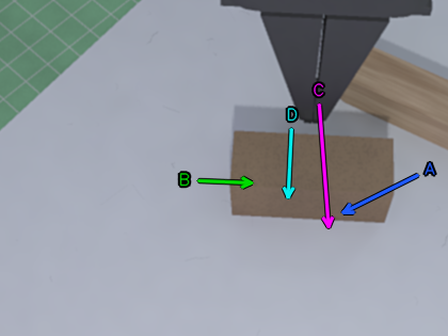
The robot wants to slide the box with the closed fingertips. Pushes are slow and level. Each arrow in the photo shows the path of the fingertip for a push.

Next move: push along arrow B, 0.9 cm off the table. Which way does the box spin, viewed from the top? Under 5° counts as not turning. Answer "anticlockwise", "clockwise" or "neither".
neither
